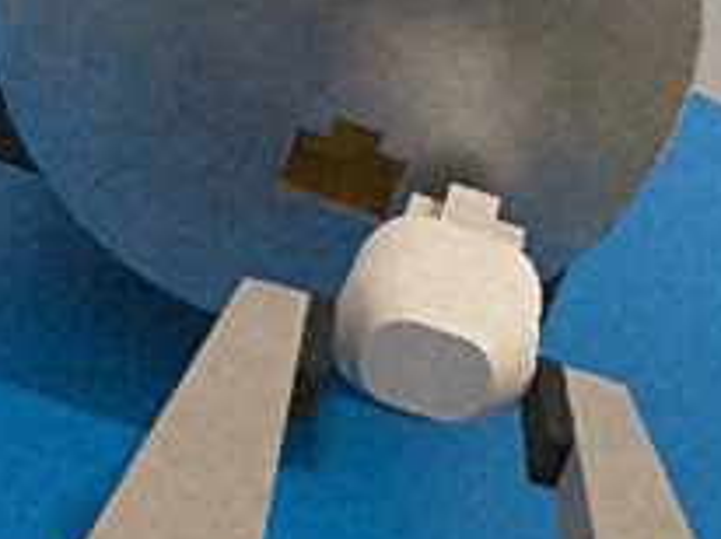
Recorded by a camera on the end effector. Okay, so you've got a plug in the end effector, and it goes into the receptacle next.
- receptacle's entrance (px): (342, 173)
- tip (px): (459, 240)
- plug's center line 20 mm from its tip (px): (443, 303)
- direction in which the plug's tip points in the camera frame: [0.09, -0.41, 0.91]
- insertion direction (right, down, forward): [0.01, -0.47, 0.88]
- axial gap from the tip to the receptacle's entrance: 0.0069 m
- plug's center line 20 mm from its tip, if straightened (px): (461, 318)
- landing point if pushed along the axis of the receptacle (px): (458, 217)
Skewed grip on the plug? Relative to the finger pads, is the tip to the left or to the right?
right
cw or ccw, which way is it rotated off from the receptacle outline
ccw
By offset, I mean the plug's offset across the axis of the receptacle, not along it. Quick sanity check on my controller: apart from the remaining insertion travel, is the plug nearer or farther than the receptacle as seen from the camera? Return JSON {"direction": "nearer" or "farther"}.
{"direction": "farther"}
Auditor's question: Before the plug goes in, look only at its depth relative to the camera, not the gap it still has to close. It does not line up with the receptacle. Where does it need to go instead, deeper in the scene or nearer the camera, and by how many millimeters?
Nearer the camera, 3.9 mm
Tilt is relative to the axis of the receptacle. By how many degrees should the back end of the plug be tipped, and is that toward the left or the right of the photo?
5°, toward the right.
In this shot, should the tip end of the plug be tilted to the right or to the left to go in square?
It should be tilted to the left.
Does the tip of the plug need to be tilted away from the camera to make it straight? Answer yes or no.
no
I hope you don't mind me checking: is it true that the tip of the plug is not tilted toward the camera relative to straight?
Yes
